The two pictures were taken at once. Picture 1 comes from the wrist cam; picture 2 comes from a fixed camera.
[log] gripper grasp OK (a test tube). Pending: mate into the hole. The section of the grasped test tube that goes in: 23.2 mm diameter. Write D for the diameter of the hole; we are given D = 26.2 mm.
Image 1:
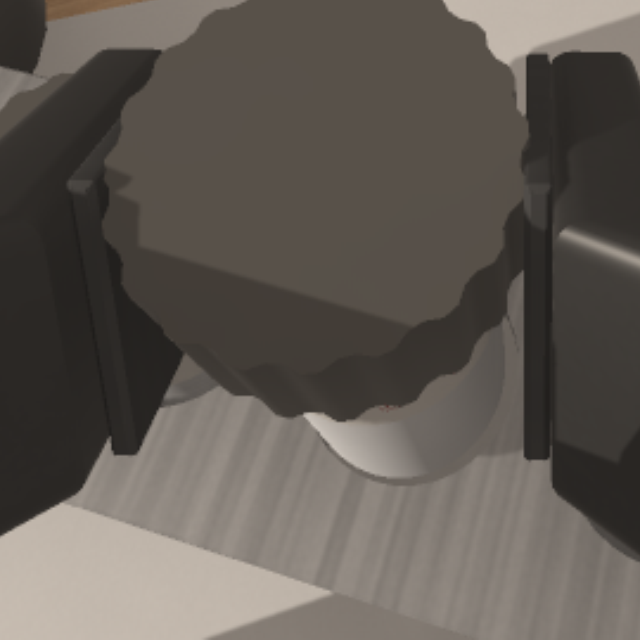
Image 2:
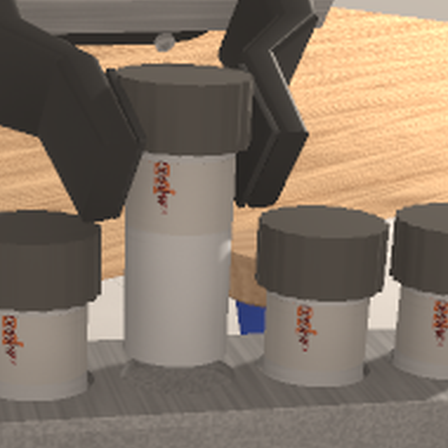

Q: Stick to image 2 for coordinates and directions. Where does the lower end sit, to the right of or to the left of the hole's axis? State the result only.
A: Left
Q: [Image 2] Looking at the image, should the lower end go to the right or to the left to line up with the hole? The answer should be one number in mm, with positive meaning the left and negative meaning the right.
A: -0.7
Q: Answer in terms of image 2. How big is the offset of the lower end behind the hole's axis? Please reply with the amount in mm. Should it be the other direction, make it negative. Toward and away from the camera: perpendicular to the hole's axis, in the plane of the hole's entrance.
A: 1.3
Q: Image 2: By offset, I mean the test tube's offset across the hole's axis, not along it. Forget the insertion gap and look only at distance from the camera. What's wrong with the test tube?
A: Too far from the camera.
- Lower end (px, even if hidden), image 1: [407, 368]
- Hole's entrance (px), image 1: [412, 364]
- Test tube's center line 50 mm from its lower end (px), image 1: [343, 208]
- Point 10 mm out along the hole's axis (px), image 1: [403, 342]
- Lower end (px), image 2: [174, 353]
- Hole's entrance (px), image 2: [177, 372]
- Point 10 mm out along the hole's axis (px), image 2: [178, 330]
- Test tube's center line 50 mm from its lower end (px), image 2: [182, 127]
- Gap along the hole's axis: 4.2 mm
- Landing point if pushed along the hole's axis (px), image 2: [174, 370]
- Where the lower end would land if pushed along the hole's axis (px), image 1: [411, 376]
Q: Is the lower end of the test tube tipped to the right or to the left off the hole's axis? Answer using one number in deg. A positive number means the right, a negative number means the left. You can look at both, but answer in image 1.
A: 0
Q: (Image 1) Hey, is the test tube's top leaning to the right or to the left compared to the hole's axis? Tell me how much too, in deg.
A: 0 degrees
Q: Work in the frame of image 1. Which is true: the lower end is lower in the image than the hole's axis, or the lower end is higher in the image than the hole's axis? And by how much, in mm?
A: Lower, 1.4 mm
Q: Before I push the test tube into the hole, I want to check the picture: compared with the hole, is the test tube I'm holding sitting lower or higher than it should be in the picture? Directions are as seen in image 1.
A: lower
